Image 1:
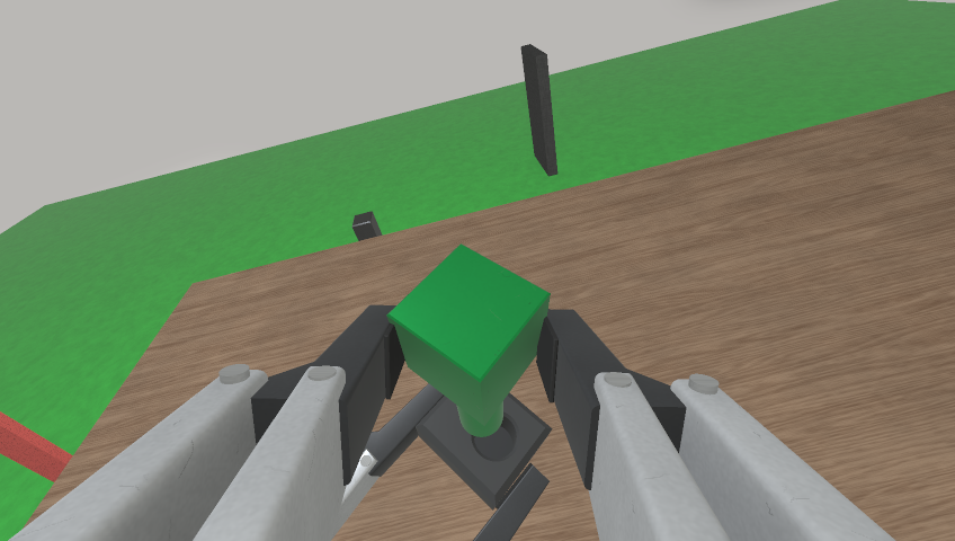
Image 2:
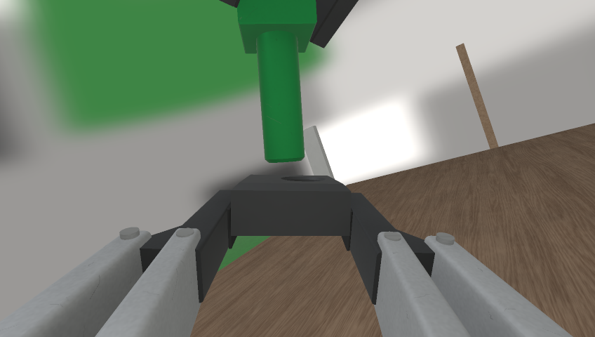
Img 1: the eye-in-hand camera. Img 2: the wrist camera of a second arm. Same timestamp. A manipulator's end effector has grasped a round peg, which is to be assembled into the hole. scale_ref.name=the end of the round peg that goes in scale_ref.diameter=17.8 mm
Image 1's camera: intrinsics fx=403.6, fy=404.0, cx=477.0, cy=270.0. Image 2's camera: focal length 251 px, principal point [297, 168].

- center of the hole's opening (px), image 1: [495, 434]
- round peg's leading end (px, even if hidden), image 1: [481, 415]
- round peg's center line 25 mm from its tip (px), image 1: [478, 392]
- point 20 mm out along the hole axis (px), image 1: [498, 421]
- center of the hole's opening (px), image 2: [303, 178]
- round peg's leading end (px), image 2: [285, 161]
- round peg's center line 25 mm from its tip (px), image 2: [281, 104]
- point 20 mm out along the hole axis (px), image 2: [304, 133]
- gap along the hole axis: 7.6 mm
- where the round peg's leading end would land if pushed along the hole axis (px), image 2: [284, 178]
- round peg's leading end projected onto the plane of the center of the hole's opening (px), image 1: [480, 420]
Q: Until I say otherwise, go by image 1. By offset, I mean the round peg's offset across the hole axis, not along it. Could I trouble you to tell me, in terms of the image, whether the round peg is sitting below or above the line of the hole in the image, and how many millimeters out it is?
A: Above, 5.7 mm
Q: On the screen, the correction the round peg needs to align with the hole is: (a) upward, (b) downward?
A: (b) downward
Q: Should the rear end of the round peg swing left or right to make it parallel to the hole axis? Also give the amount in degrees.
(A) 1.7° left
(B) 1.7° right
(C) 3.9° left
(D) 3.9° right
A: D
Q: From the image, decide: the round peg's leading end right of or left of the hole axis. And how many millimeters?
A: 6.0 mm left
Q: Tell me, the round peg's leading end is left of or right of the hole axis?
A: left
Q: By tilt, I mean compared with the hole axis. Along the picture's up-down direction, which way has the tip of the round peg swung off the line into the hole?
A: Downward
